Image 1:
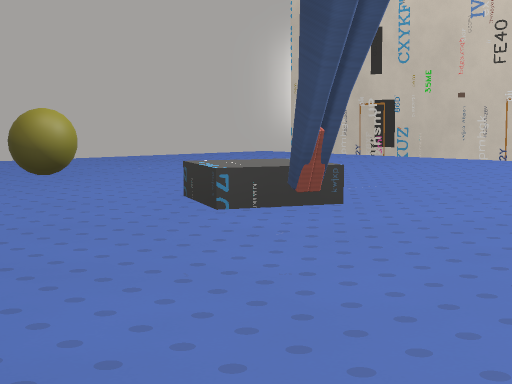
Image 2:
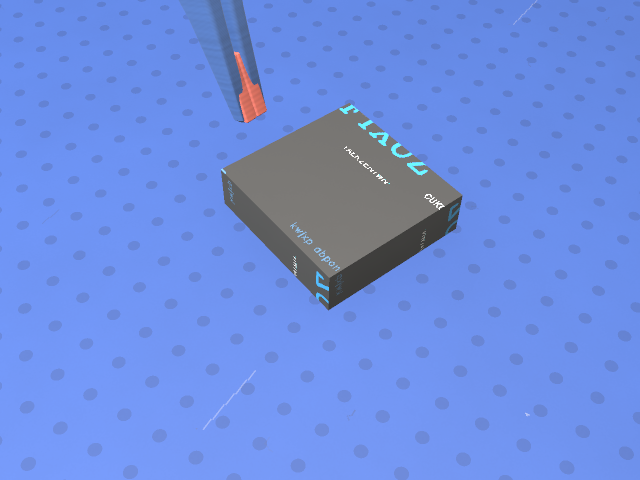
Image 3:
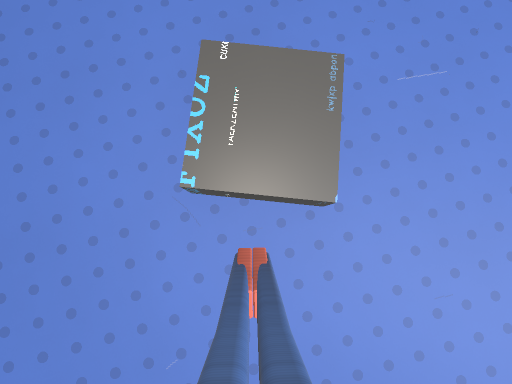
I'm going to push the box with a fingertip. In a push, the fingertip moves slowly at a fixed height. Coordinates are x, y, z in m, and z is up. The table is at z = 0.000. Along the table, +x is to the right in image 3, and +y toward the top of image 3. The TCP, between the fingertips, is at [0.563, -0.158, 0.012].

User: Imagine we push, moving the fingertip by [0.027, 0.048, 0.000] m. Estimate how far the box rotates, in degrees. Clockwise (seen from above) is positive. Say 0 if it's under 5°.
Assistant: -25

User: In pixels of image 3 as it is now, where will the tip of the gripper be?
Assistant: [308, 156]

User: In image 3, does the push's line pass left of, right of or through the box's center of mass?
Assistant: Right of it
